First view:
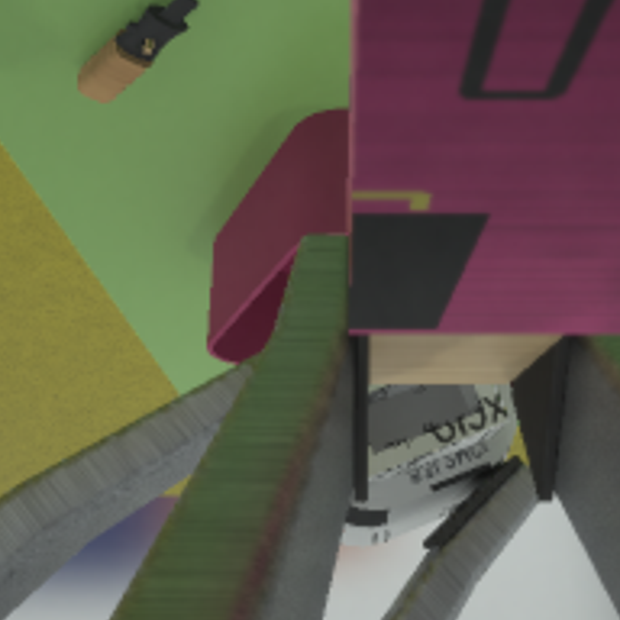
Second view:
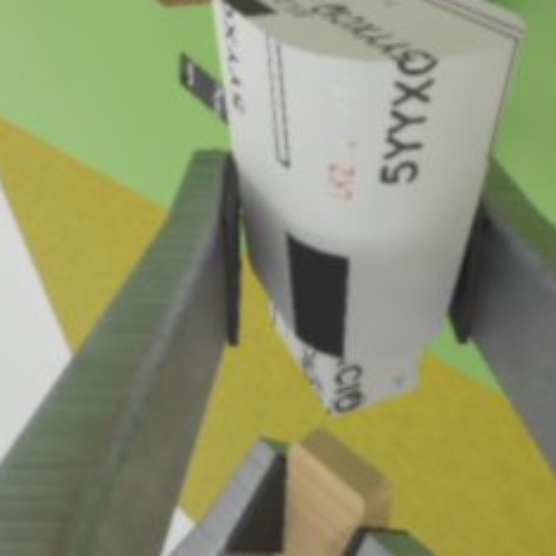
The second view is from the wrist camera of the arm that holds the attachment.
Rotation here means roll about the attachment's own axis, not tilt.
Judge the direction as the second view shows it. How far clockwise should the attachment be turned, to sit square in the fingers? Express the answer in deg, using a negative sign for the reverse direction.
22

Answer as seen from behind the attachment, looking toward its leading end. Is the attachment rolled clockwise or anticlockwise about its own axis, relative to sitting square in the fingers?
anticlockwise
